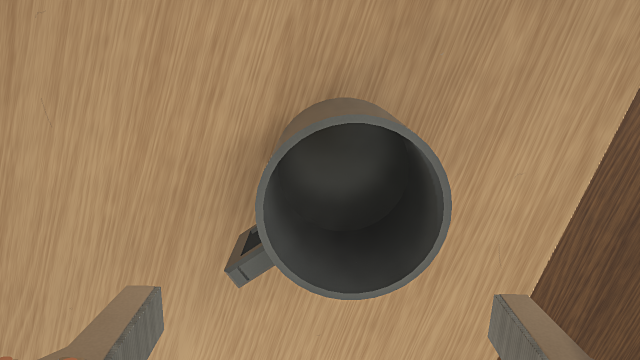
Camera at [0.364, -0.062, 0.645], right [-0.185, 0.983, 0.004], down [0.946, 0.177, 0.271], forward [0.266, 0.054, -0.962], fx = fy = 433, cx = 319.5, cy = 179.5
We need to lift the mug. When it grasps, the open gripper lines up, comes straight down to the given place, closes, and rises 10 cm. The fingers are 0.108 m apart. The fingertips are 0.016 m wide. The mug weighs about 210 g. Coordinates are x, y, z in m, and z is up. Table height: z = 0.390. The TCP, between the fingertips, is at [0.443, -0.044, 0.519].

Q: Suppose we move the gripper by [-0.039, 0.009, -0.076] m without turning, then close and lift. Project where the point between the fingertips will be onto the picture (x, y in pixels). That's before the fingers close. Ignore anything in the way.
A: [358, 153]

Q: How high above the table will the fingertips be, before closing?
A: 0.053 m

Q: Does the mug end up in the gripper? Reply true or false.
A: true
